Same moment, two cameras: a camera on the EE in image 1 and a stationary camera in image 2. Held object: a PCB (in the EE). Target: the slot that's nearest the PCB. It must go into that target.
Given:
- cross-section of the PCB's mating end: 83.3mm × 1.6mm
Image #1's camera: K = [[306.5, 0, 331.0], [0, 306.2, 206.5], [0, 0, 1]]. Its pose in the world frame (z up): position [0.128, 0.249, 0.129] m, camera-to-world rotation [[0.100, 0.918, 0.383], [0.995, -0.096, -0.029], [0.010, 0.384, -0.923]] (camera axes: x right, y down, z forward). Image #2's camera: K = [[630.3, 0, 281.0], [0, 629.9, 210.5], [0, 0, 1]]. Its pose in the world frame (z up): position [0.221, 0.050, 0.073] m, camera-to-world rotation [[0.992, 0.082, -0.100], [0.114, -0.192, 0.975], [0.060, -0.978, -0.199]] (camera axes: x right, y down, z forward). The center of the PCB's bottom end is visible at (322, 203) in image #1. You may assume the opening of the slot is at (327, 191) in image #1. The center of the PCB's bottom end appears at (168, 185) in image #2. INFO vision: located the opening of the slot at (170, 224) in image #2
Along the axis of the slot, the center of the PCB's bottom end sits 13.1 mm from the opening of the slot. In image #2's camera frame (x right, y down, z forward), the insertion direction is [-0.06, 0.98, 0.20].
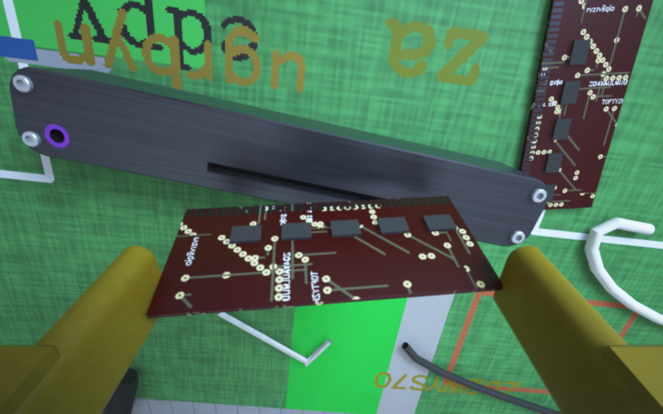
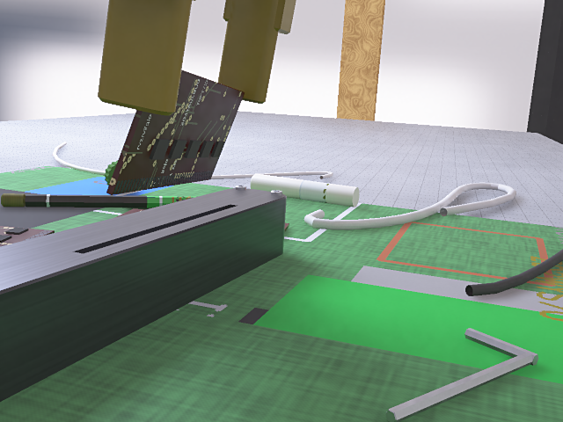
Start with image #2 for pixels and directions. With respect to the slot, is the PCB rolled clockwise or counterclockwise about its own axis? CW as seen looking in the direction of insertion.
Counterclockwise
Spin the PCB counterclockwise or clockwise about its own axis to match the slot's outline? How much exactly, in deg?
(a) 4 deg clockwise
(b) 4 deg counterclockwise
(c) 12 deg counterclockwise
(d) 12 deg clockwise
d
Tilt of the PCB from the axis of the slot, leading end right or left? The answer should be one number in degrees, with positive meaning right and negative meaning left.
-19
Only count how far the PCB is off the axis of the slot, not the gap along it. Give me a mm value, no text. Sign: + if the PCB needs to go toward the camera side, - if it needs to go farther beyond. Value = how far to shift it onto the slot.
-1.3
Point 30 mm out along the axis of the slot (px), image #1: (326, 228)
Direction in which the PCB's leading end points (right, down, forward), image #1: [-0.10, -0.65, 0.75]
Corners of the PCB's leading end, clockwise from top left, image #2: (109, 192), (205, 178), (208, 180), (114, 195)
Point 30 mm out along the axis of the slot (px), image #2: (173, 131)
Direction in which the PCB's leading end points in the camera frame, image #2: [-0.38, 0.91, 0.16]
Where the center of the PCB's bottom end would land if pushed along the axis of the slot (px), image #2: (167, 225)
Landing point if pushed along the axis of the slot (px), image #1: (322, 190)
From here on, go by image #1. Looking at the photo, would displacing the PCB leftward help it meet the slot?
No
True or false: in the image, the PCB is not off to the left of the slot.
False
